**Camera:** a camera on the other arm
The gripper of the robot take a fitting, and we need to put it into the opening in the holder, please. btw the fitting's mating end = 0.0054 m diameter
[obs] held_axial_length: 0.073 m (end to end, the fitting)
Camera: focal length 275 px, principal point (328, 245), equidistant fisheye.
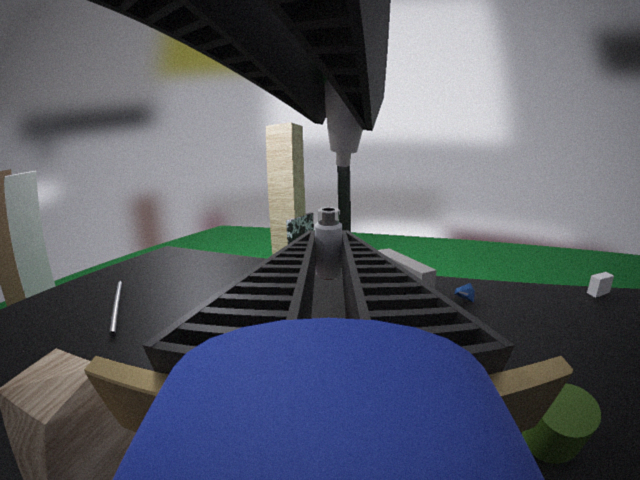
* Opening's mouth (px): (328, 209)
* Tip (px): (342, 164)
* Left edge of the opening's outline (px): (322, 209)
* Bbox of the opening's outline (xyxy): [322, 207, 334, 211]
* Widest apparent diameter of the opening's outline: 13 px
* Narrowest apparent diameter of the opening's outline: 4 px
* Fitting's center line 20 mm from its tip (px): (346, 110)
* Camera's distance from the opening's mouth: 12.9 cm
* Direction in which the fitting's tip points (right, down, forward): [-0.04, 0.84, 0.54]
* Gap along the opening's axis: 24.0 mm
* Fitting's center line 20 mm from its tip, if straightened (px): (343, 110)
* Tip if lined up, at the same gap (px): (328, 158)
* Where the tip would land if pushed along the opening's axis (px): (341, 226)
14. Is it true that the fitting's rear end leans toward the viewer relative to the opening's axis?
Yes
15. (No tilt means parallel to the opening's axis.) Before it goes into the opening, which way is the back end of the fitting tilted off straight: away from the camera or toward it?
The back end is tilted 8.7° toward the camera.
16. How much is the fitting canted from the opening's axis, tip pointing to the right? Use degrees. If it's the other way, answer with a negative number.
-2.6
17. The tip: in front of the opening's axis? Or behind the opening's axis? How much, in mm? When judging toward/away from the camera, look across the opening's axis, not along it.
In front, 23.3 mm
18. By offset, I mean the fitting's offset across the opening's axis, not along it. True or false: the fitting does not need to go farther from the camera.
False
